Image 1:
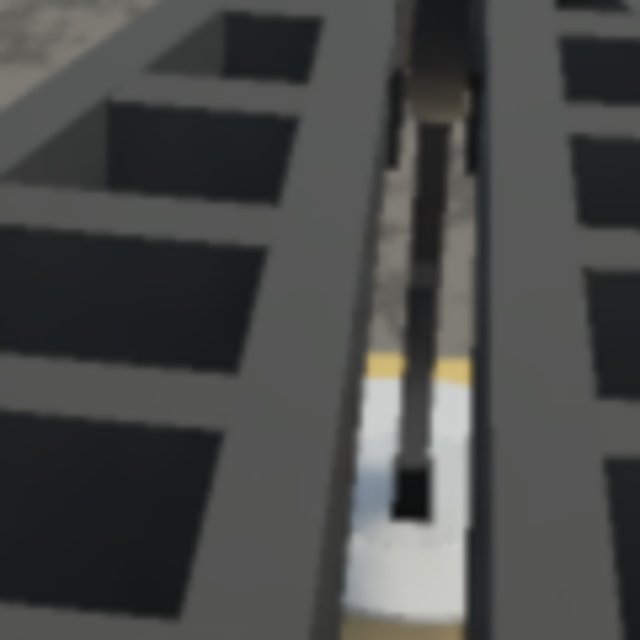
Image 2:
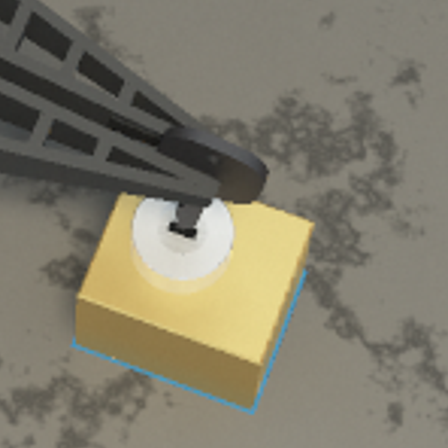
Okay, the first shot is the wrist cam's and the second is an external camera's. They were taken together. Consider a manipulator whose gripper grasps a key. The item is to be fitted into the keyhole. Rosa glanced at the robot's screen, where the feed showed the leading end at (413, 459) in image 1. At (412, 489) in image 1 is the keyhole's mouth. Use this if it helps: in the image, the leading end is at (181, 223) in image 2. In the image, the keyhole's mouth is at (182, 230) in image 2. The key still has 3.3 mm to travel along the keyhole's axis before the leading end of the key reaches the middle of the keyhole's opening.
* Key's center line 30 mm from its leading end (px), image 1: (439, 56)
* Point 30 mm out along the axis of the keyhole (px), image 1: (447, 125)
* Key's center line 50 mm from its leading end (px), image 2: (217, 153)
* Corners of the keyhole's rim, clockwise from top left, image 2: (171, 220), (198, 230), (194, 240), (167, 230)
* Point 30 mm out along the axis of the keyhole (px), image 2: (188, 185)
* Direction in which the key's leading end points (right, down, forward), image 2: [-0.14, 0.40, 0.90]
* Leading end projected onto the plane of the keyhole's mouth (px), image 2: (180, 228)
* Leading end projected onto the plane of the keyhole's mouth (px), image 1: (409, 495)
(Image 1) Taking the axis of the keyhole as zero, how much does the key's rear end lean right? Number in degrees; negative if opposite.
-1
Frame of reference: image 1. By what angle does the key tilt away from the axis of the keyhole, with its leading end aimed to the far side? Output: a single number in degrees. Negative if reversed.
-7
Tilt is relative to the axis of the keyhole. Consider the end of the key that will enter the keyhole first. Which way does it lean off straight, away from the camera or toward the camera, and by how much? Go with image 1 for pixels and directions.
Toward the camera, 7°
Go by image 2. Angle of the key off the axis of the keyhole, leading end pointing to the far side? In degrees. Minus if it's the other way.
1
